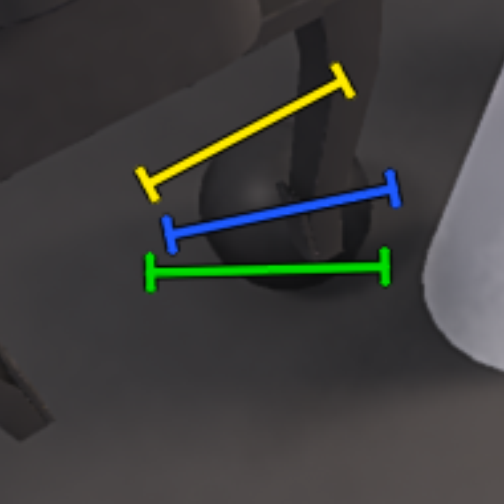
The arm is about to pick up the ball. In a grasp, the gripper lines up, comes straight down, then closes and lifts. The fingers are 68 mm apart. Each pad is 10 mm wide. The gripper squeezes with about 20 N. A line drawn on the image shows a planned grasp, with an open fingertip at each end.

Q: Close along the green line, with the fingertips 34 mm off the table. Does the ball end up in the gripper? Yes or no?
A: No
